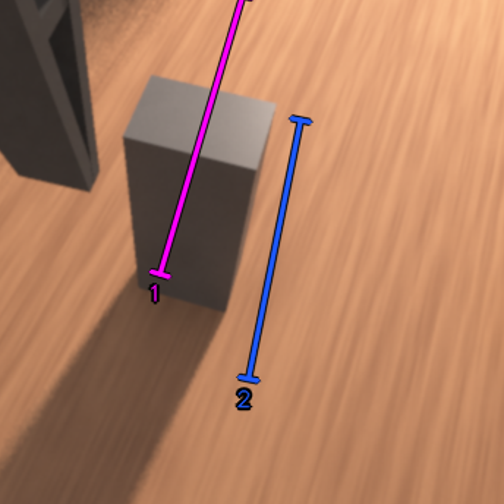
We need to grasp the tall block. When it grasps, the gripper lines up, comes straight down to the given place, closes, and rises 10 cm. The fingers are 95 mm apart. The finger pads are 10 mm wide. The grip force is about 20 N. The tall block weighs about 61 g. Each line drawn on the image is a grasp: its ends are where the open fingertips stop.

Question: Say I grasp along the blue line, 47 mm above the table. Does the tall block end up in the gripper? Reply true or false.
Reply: false
